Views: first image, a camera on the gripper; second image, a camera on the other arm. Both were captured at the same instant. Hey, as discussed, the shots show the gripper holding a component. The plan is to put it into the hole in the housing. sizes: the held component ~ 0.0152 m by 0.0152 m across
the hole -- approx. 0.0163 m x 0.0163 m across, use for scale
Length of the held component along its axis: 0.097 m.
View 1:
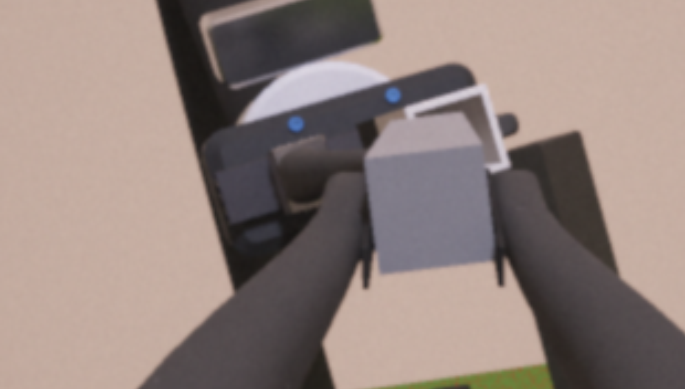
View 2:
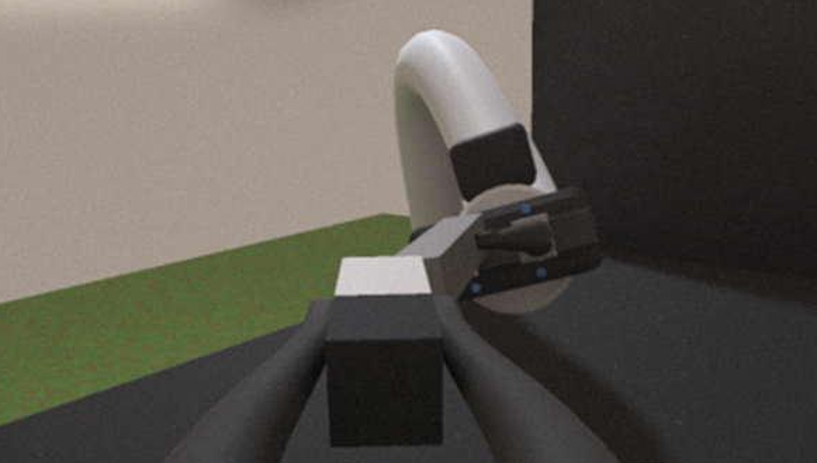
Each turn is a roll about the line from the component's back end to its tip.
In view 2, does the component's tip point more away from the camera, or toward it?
toward
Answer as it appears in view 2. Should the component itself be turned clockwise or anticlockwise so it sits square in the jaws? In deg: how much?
6 deg anticlockwise
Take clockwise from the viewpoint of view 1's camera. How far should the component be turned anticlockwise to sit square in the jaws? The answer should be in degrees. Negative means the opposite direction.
-6
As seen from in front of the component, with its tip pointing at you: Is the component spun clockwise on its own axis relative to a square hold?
yes
